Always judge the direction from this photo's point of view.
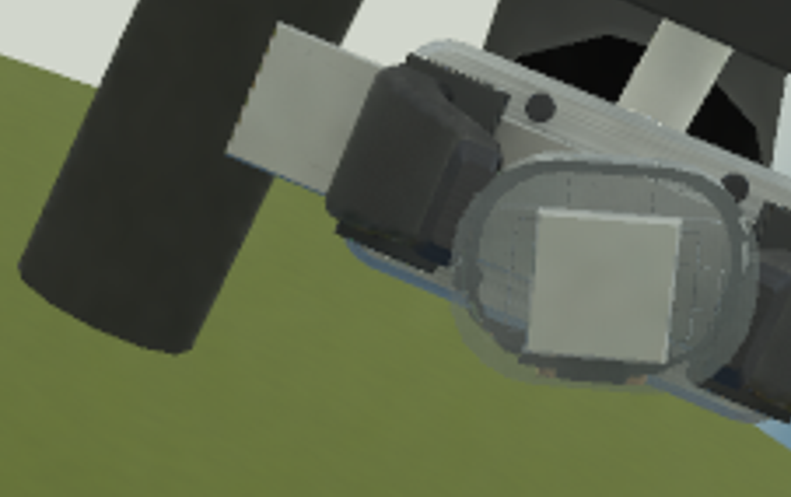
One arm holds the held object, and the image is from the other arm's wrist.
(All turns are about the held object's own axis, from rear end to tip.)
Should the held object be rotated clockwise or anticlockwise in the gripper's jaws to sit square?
clockwise
